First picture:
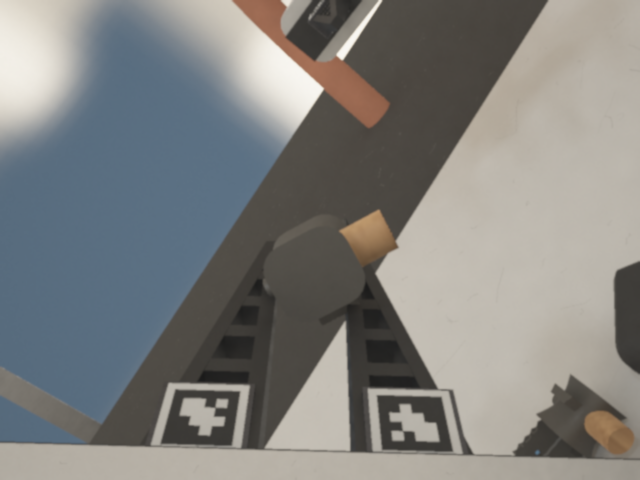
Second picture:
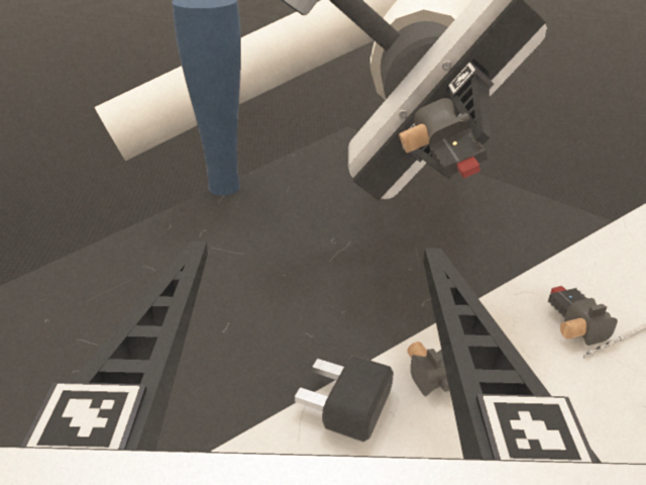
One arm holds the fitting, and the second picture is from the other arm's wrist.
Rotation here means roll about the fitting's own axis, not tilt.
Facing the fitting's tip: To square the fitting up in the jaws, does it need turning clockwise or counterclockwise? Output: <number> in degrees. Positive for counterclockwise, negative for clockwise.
30

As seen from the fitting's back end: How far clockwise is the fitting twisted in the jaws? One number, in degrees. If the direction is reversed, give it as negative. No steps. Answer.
-30
